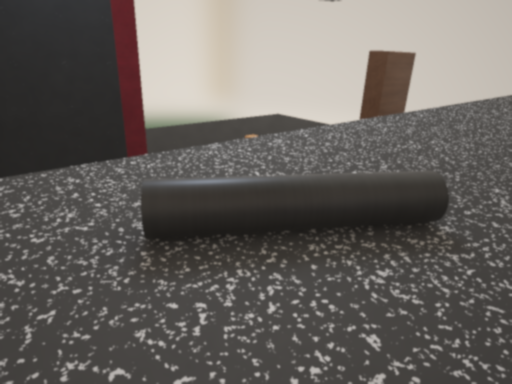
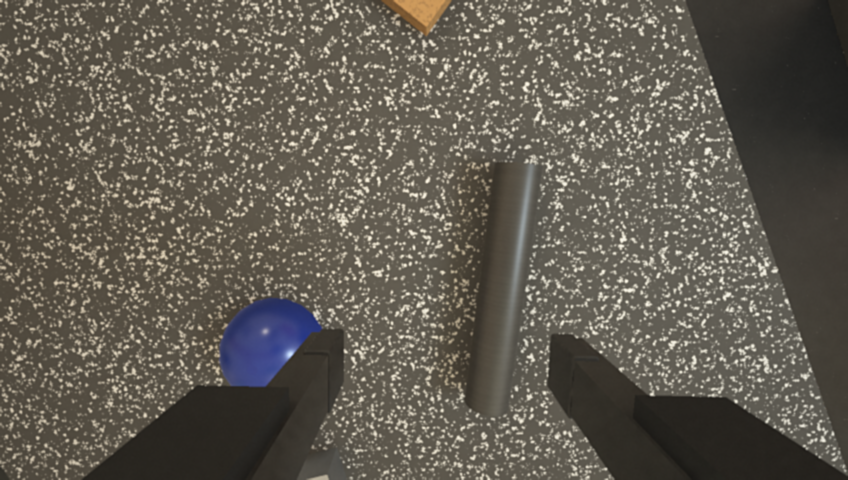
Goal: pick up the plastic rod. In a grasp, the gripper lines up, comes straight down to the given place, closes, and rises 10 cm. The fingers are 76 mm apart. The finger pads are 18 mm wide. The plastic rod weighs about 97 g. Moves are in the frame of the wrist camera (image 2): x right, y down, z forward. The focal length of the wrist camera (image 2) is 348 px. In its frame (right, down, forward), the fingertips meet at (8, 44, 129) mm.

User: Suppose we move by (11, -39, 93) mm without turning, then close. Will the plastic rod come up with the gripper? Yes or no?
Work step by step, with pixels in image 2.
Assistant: Open fingertips: (395, 246) and (514, 249)
Their height above the table: 14 mm
Way in: a finger hits the plastic rod at (522, 237).
Answer: No
